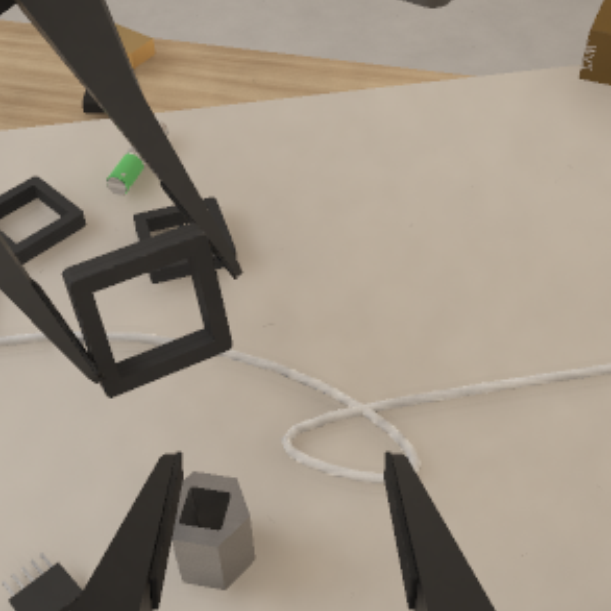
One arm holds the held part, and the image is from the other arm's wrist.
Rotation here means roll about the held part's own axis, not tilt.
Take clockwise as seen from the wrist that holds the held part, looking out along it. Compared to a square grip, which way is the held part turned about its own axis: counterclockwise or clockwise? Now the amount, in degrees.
counterclockwise, 20°
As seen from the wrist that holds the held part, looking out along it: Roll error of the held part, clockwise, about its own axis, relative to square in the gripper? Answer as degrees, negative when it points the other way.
-20
